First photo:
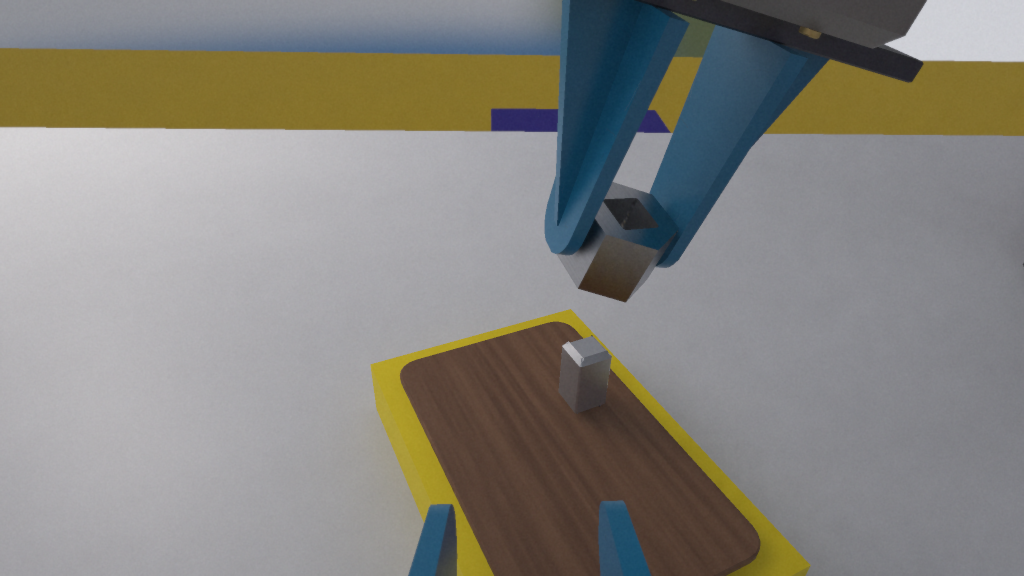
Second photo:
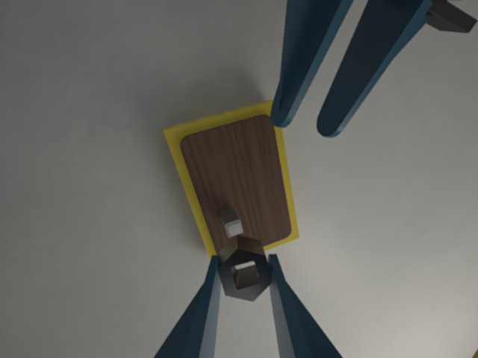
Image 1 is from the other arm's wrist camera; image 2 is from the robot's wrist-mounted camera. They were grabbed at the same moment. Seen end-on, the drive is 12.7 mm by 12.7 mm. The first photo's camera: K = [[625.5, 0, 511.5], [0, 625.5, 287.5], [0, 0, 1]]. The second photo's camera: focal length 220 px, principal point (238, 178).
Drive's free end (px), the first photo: (587, 346)
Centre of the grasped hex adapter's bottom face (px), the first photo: (601, 266)
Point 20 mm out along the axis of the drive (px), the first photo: (592, 298)
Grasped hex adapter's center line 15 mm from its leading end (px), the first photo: (620, 231)
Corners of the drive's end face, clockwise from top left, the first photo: (566, 341), (592, 334), (608, 351), (582, 360)
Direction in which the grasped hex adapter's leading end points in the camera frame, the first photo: [-0.28, 0.67, 0.68]
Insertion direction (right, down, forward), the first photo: [-0.02, 0.83, 0.56]
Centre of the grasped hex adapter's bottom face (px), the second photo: (243, 257)
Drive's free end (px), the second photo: (234, 229)
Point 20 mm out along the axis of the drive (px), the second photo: (241, 245)
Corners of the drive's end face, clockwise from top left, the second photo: (226, 226), (239, 221), (242, 233), (229, 237)
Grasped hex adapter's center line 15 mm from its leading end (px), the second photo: (244, 269)
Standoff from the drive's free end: 31 mm
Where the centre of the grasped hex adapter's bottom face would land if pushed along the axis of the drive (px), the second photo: (232, 230)
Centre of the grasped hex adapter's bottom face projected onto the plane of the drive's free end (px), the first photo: (591, 345)
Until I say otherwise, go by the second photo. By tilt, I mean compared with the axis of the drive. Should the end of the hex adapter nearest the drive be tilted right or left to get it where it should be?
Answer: left
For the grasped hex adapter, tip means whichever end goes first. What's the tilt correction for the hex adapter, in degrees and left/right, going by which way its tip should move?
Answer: 7° left
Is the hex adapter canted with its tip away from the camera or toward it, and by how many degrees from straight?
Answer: Tip away from the camera, 18°
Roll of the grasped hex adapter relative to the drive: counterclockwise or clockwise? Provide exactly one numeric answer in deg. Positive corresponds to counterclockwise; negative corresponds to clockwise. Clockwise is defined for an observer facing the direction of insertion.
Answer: 0
